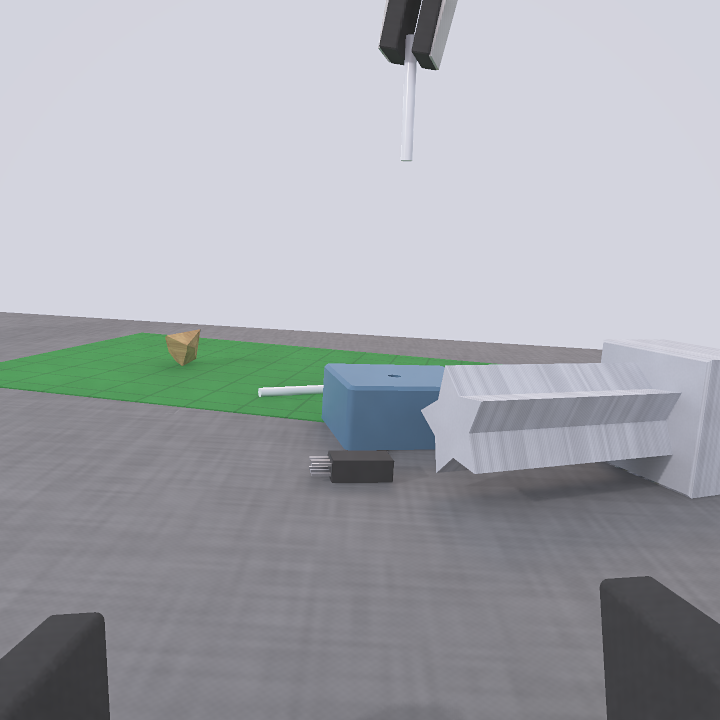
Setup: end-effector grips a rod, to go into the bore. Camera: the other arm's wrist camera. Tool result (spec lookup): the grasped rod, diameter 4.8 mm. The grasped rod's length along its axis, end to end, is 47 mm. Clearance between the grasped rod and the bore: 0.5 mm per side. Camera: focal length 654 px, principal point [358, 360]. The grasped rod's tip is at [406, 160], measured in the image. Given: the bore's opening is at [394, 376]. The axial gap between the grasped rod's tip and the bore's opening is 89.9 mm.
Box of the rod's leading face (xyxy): [400, 159, 412, 161]

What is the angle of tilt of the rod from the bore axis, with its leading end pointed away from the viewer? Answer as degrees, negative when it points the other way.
0

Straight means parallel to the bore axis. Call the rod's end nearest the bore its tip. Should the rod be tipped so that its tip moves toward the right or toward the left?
Its tip should move toward the left.

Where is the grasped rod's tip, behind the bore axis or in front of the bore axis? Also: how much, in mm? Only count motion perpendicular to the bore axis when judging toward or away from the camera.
Can't tell exactly from this view: somewhere between 8.0 mm in front and 3.0 mm behind. I'd look again from closer, or from another side.
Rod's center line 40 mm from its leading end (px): [410, 56]
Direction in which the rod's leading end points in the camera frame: [-0.03, 0.99, 0.15]
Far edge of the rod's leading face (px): [406, 161]
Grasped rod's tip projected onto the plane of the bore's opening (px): [391, 378]
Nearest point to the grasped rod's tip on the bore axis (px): [409, 162]

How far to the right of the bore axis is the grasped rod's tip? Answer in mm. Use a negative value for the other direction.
-1.4

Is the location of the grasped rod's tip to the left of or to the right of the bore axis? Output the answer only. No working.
Left
